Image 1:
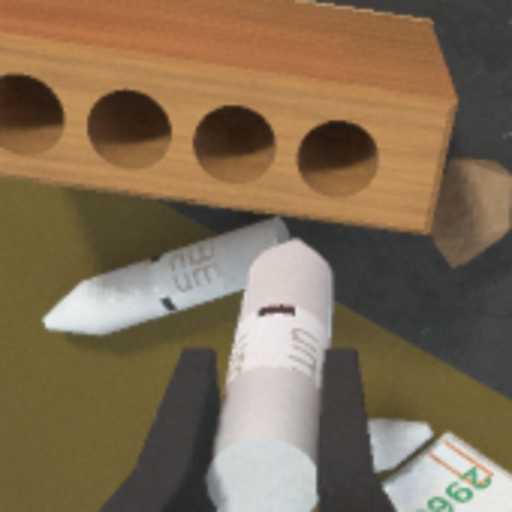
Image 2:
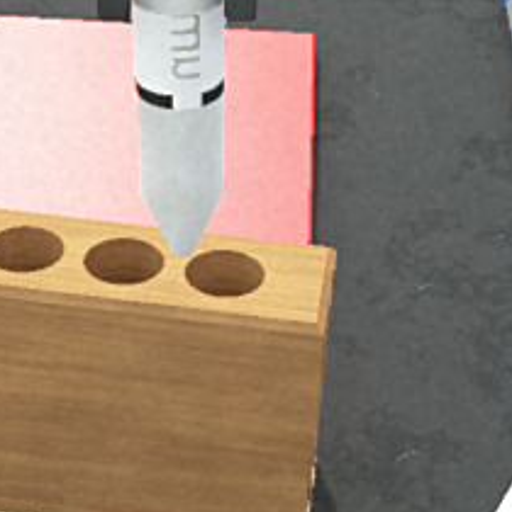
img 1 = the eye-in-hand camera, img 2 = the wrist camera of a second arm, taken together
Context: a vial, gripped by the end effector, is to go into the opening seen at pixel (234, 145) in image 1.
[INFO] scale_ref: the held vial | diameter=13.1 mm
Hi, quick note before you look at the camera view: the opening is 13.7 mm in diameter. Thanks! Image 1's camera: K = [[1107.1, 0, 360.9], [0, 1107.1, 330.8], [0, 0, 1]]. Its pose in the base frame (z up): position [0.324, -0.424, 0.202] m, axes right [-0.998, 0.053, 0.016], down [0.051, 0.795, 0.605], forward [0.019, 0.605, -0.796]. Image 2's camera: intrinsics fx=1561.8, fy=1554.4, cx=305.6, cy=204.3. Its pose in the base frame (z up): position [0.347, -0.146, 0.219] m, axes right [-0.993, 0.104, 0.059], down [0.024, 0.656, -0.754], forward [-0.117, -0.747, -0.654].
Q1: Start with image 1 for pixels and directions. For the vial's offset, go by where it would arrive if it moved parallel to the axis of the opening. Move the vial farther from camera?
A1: No
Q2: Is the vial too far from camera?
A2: Yes
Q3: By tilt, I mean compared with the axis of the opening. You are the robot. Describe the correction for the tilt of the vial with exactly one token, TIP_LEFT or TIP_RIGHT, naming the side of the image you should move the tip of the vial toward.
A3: TIP_LEFT
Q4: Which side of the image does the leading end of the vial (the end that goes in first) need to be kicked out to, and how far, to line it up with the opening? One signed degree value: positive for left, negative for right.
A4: 2°
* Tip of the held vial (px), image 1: (295,248)
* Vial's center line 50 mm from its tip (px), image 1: (270,430)
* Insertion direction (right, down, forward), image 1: [-0.04, -0.50, 0.87]
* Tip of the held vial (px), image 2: (183,251)
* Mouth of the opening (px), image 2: (124,261)
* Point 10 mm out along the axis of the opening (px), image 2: (124,212)
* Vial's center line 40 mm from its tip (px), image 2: (178,27)
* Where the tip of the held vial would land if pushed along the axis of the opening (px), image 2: (181,310)
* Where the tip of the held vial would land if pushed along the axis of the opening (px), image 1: (296,218)
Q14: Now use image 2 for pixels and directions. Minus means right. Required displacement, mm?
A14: 9.6 mm
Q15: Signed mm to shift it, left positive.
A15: 9.6 mm
